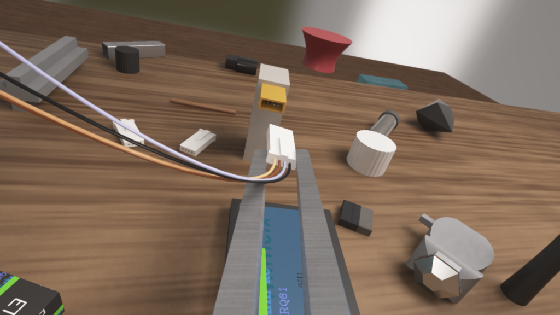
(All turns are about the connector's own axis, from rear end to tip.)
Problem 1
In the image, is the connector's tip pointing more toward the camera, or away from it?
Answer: away

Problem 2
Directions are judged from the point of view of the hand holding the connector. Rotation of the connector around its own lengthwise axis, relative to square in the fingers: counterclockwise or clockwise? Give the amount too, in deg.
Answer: clockwise, 20 deg
